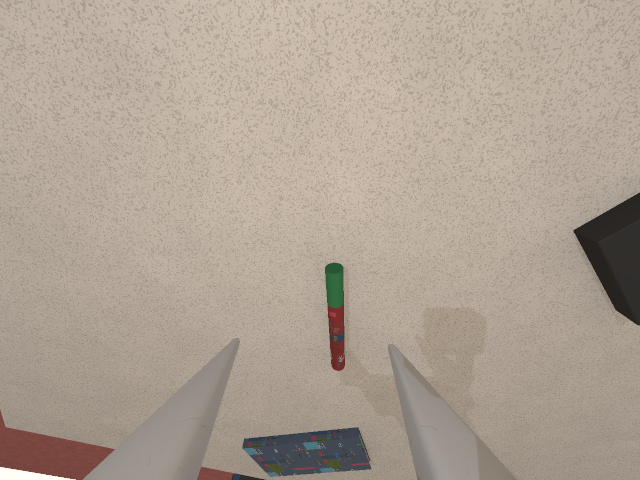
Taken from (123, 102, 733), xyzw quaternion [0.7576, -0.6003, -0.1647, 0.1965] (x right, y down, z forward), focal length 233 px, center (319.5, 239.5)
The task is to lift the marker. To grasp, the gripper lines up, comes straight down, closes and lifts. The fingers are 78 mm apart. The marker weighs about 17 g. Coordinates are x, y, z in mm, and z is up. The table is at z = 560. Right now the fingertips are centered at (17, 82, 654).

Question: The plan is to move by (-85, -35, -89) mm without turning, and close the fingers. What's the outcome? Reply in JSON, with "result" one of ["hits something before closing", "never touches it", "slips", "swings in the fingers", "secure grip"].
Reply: {"result": "secure grip"}
